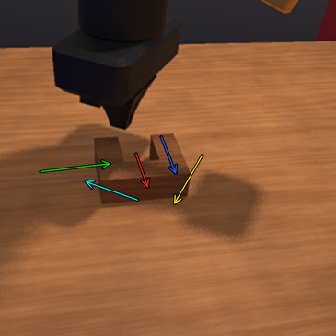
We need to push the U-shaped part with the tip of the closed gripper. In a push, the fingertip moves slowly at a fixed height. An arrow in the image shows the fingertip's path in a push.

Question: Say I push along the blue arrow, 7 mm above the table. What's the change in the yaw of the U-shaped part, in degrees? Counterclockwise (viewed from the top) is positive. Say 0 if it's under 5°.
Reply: -42
